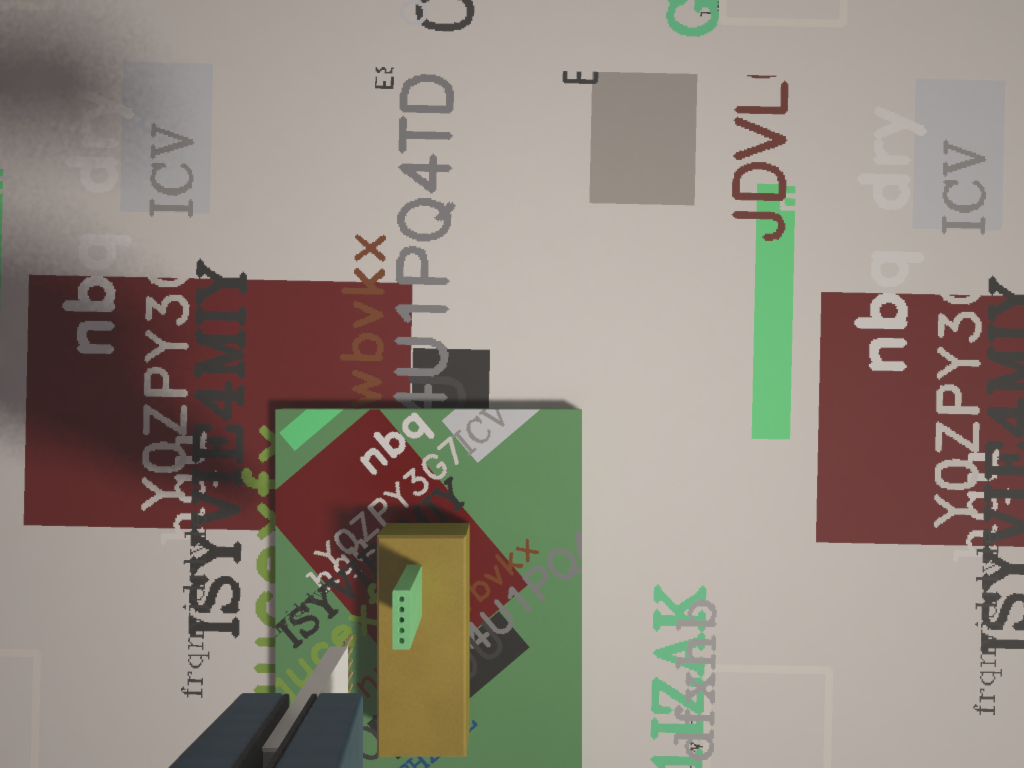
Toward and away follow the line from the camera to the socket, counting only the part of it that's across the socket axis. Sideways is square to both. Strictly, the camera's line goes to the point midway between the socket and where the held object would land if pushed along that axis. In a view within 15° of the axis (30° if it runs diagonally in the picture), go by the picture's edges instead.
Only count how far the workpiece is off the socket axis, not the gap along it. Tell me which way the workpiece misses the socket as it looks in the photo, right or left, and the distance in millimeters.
Left, 6.1 millimeters
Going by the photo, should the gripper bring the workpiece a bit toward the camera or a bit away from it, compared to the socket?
A bit toward the camera, 3.1 mm.
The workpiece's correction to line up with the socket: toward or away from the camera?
Toward
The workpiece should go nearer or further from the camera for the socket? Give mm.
Nearer, 3.1 mm.
